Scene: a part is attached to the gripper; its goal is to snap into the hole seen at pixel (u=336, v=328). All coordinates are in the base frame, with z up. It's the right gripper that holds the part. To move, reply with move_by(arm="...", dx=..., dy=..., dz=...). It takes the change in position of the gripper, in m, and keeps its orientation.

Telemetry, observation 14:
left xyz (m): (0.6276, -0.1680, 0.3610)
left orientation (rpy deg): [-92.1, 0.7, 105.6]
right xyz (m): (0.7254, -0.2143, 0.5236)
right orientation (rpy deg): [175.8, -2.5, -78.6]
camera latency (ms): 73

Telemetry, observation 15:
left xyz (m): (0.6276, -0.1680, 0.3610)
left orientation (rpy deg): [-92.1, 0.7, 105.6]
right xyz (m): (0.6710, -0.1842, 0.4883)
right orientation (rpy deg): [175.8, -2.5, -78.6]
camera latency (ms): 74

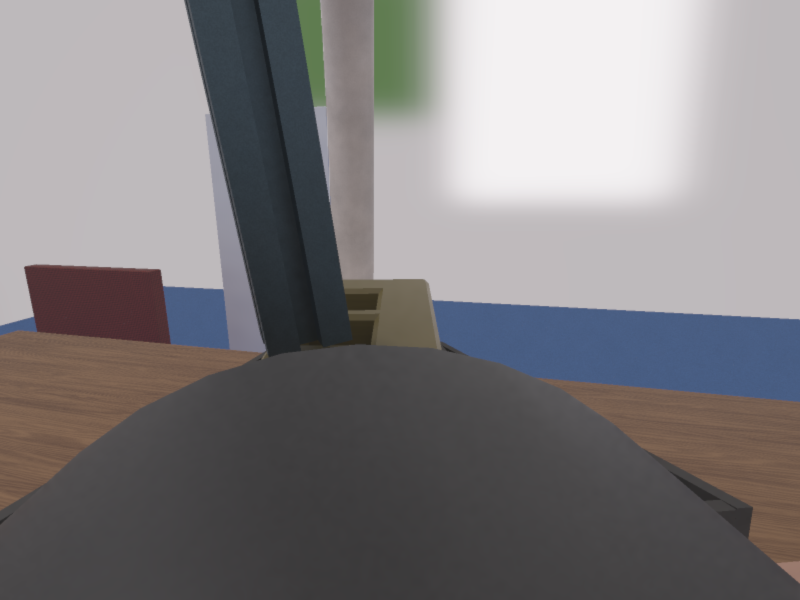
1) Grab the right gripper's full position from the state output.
(0.6710, -0.1842, 0.4883)

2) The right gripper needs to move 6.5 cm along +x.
move_by(arm="right", dx=0.0650, dy=0.0000, dz=0.0000)

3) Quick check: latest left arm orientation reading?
[-92.1, 0.7, 105.6]
